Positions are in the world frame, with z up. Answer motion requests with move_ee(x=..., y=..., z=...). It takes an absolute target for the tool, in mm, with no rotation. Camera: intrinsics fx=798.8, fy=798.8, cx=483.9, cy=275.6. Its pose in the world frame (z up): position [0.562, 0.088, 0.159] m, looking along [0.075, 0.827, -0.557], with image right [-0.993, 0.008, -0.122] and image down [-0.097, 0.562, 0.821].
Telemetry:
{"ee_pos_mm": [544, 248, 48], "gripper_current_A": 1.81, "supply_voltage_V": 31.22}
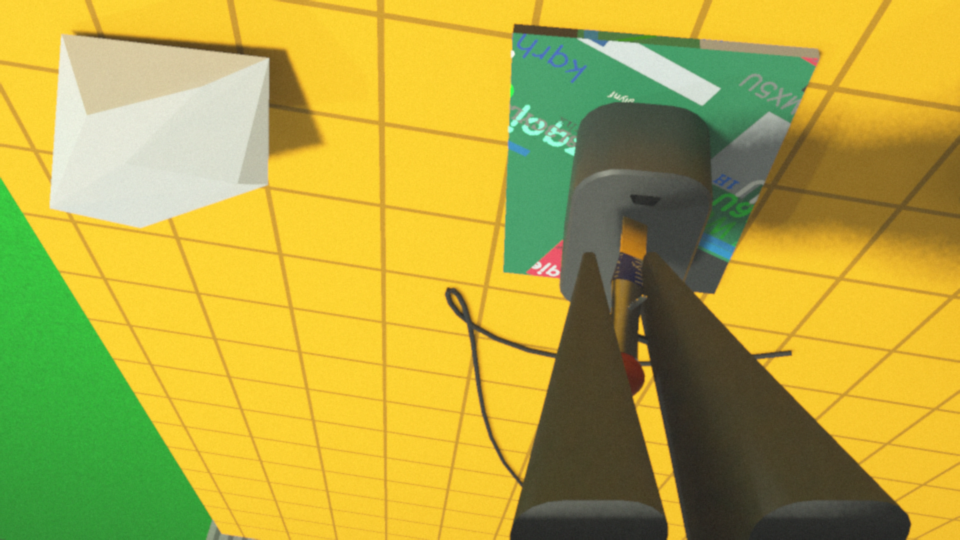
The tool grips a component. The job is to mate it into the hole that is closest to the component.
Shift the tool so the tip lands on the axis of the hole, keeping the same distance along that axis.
move_ee(x=542, y=244, z=48)

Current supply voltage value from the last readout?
31.22 V

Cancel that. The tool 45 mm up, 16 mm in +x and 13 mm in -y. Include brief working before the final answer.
Now at [544, 248, 48]
Move by [16, -13, 45]
x: 544 + 16 = 560
y: 248 - 13 = 235
z: 48 + 45 = 93
Answer: move_ee(x=560, y=235, z=93)
